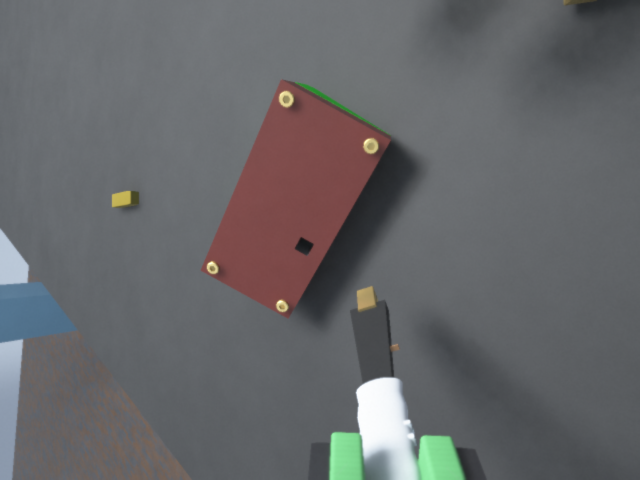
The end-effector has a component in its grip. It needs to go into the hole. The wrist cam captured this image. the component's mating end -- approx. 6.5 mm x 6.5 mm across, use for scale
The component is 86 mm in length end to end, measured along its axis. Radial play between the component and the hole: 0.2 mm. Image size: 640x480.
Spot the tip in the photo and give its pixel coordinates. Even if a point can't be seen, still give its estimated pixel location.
(367, 295)
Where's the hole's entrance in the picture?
(304, 246)
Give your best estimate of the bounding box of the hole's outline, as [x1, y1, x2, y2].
[294, 236, 314, 256]
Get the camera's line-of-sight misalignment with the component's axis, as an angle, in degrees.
28
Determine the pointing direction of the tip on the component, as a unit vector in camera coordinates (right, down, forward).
[0.06, -0.34, 0.94]
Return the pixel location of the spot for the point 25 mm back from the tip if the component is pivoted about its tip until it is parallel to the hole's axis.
(362, 332)
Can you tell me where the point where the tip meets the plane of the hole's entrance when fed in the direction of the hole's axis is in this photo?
(370, 268)
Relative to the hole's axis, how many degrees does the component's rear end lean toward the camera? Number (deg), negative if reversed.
2
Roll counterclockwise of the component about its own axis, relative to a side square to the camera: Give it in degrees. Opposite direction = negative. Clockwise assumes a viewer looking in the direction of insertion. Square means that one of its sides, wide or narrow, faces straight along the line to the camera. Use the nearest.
12
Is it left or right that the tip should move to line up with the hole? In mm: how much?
31.2 mm left
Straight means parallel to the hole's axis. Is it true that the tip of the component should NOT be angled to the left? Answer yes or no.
yes
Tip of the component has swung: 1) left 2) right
1
